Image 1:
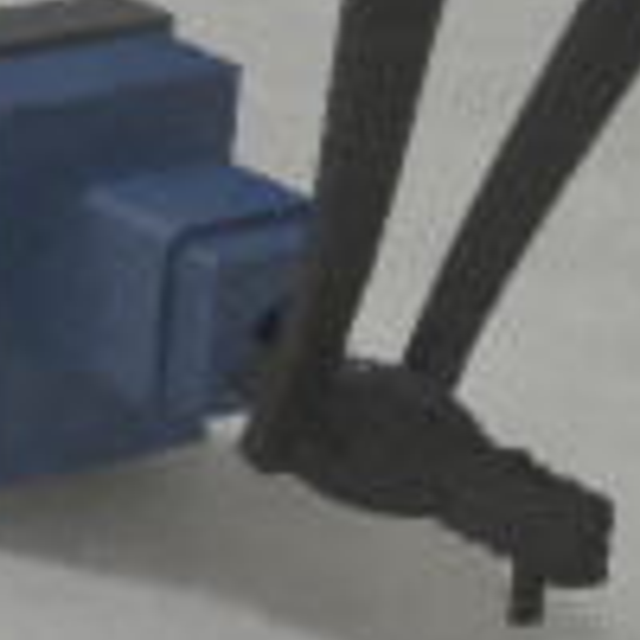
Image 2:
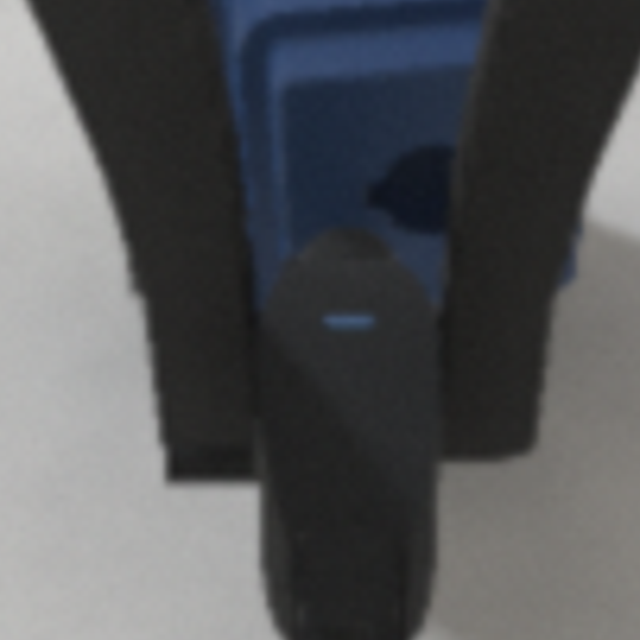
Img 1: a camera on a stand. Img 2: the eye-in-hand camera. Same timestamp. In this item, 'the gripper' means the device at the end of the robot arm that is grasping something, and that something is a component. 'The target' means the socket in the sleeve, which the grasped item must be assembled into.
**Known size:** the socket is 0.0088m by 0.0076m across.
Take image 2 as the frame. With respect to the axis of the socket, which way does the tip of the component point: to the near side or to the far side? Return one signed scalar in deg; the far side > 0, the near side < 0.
4
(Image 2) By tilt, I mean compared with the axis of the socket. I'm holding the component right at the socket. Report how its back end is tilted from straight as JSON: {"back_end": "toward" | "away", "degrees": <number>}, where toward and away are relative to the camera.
{"back_end": "toward", "degrees": 4}
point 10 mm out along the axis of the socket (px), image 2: (452, 261)
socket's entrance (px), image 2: (431, 191)
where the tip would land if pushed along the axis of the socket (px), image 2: (342, 241)
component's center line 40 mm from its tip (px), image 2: (348, 592)
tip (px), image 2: (348, 268)
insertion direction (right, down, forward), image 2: [-0.12, -0.61, 0.78]
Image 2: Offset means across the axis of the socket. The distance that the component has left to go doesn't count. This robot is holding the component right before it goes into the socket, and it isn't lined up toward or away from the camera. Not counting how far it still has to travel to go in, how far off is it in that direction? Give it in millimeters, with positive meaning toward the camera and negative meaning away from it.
-2.1 mm
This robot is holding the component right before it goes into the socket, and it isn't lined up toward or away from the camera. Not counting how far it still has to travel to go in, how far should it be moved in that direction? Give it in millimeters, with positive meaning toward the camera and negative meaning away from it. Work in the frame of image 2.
+2.1 mm
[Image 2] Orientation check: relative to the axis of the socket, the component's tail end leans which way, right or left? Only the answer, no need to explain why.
left
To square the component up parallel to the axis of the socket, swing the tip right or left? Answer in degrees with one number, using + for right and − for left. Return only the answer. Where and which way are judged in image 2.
-6
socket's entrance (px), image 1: (283, 328)
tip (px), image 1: (257, 376)
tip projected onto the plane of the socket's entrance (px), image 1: (235, 365)
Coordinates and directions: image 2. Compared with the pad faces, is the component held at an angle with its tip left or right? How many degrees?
0°
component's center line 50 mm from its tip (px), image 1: (512, 506)
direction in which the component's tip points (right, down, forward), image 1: [-0.50, -0.26, 0.83]
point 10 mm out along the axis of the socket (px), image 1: (338, 355)
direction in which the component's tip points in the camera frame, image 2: [0.00, -0.58, 0.82]
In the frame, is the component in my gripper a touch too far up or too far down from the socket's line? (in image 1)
down
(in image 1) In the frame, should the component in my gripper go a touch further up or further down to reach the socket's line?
up
